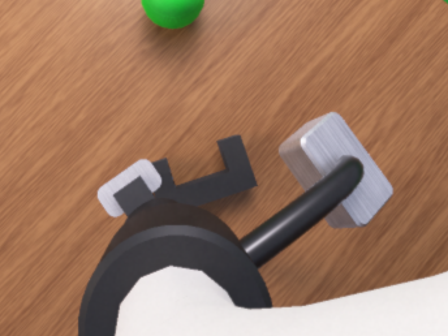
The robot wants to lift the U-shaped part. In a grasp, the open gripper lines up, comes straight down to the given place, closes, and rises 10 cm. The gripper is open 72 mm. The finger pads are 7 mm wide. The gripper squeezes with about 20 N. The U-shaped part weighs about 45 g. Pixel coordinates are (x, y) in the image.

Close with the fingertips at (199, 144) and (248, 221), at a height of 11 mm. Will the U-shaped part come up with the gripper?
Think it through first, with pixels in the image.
Way in: clear.
The fingers overlap it by 12 mm from their tips.
Width at the pads: 18 mm
Once gripped, the pads press on it about 15° from head-on.
Weight: about 45 g
Center of mass: (202, 179), 18 mm horizontally from the middle of where it's gripped
The pads can hold that.
Answer: Yes
